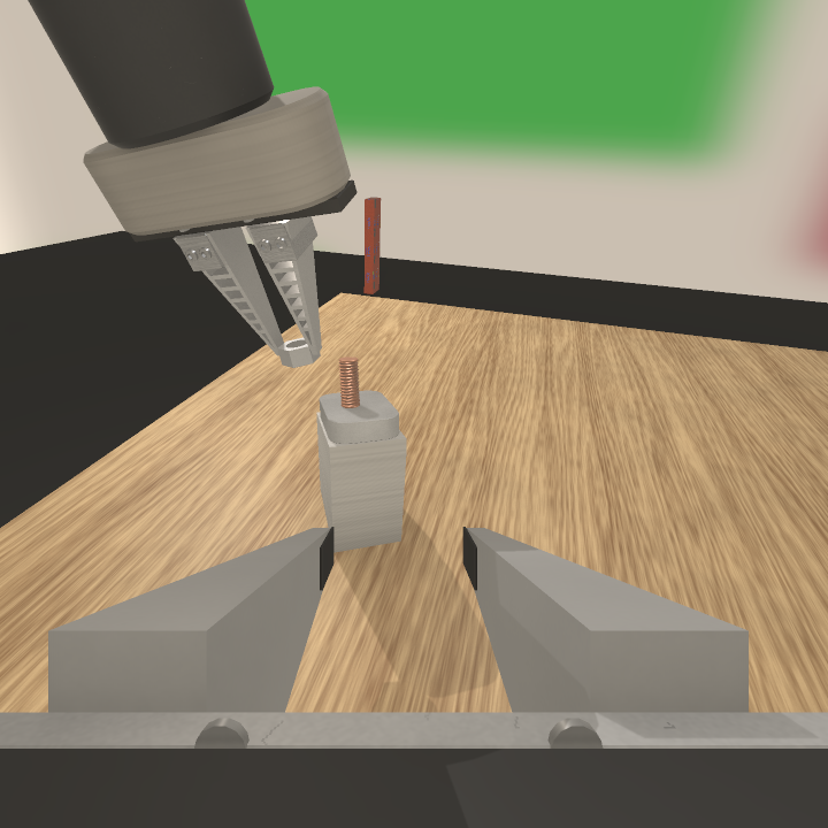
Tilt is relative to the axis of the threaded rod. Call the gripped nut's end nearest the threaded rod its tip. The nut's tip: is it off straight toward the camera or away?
Away, by 7°.
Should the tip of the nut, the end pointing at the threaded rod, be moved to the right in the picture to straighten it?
No
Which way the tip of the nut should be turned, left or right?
It should be turned to the left.
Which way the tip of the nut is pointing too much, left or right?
It points too much to the right.
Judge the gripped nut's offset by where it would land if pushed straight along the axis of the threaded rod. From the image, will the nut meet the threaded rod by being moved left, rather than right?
No
